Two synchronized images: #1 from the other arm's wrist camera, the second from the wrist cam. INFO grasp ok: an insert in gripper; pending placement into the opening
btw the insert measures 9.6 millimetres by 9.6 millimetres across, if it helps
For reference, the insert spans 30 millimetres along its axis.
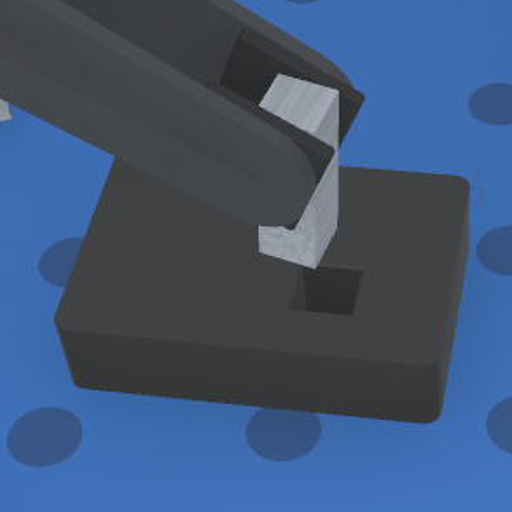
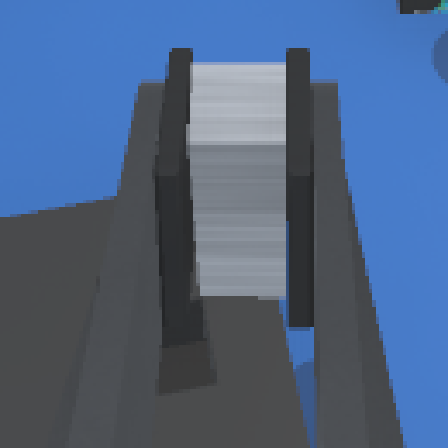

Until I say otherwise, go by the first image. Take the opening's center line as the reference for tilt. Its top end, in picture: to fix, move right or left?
left
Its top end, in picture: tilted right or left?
right
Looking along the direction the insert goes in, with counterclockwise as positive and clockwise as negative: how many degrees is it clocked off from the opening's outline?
-11°
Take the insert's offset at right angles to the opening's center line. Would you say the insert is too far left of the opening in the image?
Yes
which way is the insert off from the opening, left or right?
left
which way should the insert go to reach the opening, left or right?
right
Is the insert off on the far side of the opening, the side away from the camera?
No
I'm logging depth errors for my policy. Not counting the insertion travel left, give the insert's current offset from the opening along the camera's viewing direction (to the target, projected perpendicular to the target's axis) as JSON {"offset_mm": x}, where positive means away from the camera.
{"offset_mm": -9.8}
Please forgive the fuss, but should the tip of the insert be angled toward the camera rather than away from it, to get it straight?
Yes
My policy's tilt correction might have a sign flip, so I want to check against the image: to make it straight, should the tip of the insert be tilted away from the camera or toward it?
The tip should be tilted toward the camera.
